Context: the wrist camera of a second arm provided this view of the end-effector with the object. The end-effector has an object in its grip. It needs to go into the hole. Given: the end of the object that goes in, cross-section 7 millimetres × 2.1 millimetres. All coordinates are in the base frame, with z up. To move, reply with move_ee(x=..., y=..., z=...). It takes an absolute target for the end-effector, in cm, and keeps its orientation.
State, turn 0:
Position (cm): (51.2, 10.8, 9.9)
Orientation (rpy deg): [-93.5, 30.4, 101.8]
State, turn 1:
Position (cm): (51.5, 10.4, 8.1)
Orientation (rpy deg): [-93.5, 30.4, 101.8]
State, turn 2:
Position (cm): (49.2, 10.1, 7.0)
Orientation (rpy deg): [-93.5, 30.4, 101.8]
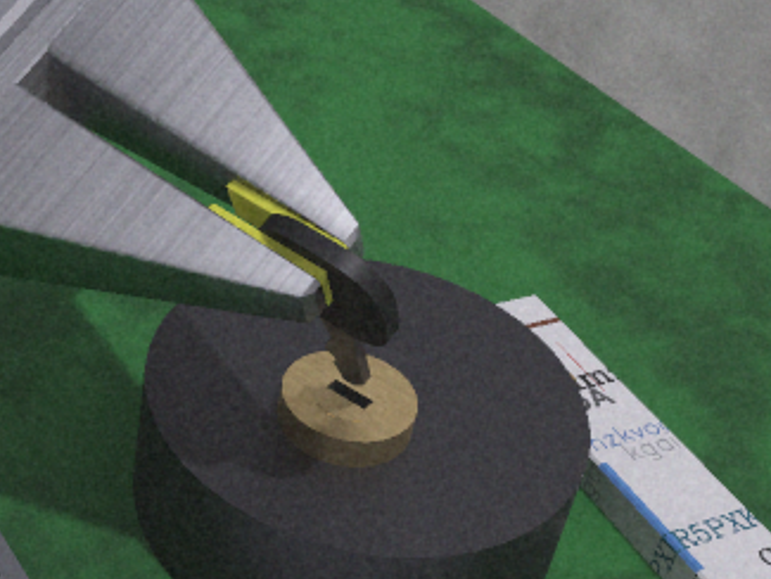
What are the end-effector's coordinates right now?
(49.2, 10.1, 7.0)
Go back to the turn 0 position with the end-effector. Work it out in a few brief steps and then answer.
Now at (49.2, 10.1, 7.0)
Move by (2.0, 0.7, 2.9)
x: 49.2 + 2.0 = 51.2
y: 10.1 + 0.7 = 10.8
z: 7.0 + 2.9 = 9.9
So: move_ee(x=51.2, y=10.8, z=9.9)
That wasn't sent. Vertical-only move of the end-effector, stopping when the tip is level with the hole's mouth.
move_ee(x=49.2, y=10.1, z=6.6)
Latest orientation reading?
[-93.5, 30.4, 101.8]
